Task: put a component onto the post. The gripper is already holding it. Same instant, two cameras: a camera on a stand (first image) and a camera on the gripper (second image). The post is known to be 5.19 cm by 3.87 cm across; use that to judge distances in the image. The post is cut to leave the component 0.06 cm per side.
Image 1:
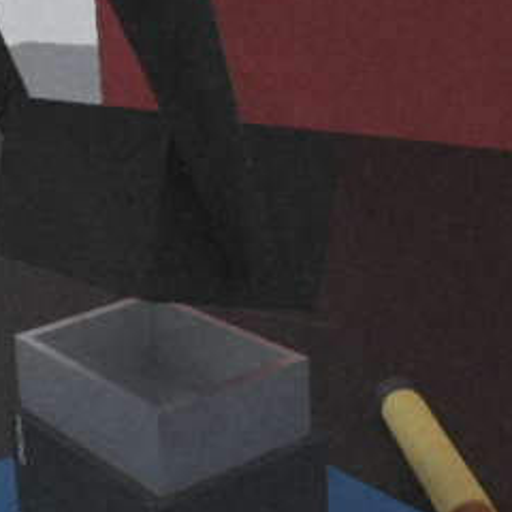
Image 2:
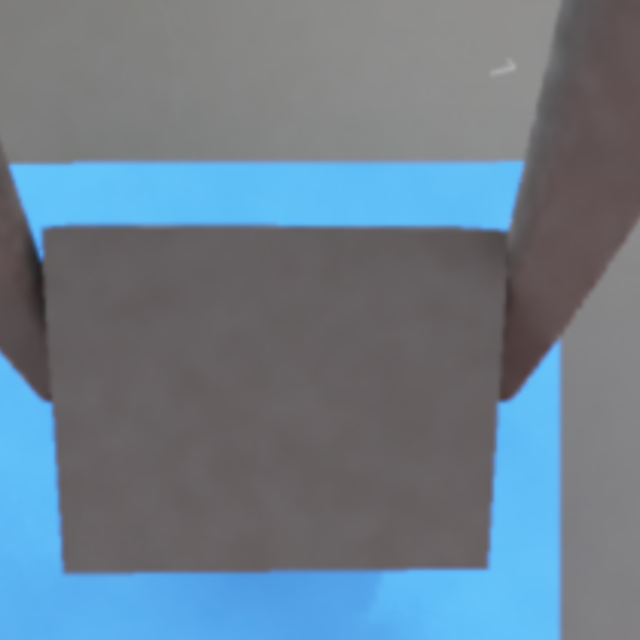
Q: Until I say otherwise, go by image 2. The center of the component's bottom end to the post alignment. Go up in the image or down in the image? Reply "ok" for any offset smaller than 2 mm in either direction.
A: ok
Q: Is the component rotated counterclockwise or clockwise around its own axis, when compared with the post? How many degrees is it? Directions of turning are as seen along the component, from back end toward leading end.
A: 0 deg
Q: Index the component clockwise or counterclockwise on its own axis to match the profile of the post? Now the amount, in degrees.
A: 0 deg
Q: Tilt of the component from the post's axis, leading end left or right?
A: left
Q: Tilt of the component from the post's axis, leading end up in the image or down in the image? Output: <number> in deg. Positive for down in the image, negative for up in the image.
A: -18
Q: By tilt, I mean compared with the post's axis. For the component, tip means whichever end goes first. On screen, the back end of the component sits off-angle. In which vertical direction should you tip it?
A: Up
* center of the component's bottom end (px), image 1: (143, 278)
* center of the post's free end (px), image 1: (154, 345)
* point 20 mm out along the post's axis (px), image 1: (148, 257)
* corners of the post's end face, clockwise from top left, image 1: (14, 335), (151, 291), (308, 357), (157, 416)
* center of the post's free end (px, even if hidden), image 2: (257, 384)
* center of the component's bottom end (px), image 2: (270, 371)
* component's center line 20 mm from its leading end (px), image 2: (274, 390)
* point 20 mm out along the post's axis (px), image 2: (251, 363)
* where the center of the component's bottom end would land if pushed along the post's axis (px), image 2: (273, 386)
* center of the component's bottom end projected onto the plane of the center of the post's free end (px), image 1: (147, 341)
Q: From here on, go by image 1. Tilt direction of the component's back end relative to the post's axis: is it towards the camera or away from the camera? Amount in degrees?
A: 14 deg away
